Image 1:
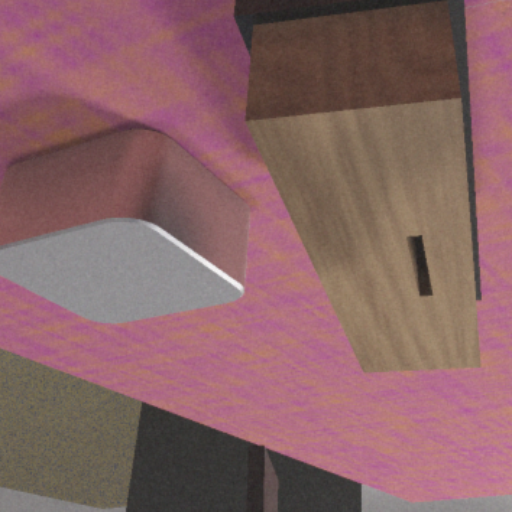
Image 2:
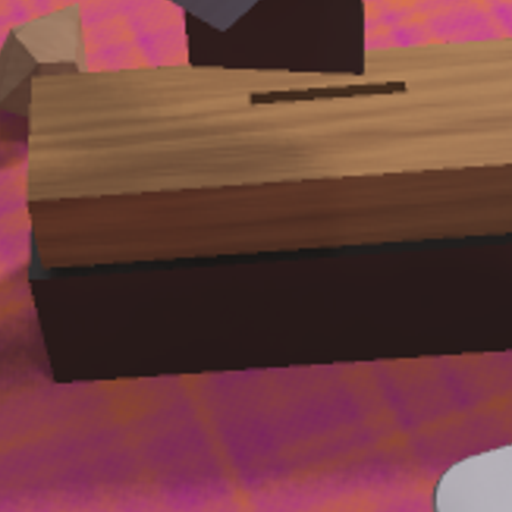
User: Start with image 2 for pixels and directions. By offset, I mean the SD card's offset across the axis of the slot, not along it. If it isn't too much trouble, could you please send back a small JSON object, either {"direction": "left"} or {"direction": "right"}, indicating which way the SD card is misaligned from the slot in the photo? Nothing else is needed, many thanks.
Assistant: {"direction": "left"}

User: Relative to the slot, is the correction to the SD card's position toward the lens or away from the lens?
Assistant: Away from the lens

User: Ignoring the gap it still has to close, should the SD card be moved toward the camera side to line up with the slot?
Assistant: No

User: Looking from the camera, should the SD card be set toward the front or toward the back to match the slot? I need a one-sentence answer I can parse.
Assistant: It should be set toward the back.

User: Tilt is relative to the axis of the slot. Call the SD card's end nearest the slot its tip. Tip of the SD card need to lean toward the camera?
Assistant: No

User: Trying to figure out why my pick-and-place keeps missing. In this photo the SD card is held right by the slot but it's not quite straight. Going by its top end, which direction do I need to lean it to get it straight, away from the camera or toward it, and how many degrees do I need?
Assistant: Toward the camera, 2°

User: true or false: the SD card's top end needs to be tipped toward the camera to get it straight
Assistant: true

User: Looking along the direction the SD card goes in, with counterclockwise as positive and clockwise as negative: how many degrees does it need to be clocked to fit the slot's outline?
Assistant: 9°

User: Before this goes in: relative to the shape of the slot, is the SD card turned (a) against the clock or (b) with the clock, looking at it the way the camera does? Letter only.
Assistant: b

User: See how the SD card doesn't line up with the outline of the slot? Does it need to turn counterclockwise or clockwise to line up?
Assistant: counterclockwise
